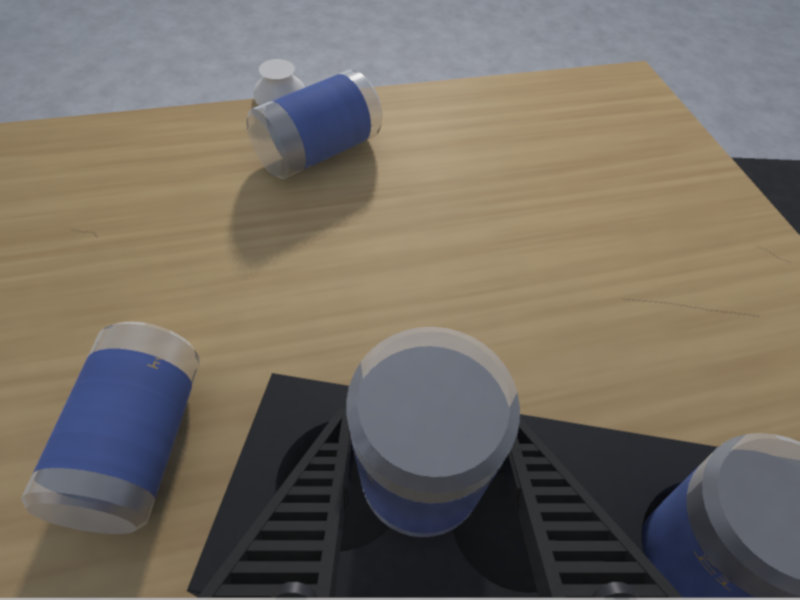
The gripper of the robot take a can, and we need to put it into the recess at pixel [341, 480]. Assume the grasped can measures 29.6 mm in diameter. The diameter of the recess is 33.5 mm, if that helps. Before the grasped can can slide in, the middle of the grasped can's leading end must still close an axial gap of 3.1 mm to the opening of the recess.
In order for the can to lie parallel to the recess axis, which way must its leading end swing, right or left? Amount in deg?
1° right
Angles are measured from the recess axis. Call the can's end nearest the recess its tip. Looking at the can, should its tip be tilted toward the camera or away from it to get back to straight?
toward
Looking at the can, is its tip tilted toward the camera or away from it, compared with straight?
away
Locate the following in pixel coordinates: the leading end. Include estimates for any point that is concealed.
(421, 473)
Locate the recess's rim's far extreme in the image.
(333, 420)
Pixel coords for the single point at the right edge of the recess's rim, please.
(407, 466)
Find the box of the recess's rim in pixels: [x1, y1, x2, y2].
[275, 419, 408, 551]
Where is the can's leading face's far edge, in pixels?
(410, 424)
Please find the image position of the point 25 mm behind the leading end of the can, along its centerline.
(426, 444)
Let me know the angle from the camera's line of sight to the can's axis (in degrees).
14
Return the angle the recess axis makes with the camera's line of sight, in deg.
21
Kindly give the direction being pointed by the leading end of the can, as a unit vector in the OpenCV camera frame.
[-0.01, 0.51, 0.86]
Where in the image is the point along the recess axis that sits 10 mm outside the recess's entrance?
(336, 465)
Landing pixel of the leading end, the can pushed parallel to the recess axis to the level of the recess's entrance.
(421, 478)
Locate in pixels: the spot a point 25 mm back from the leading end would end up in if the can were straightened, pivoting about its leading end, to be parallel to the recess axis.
(420, 430)
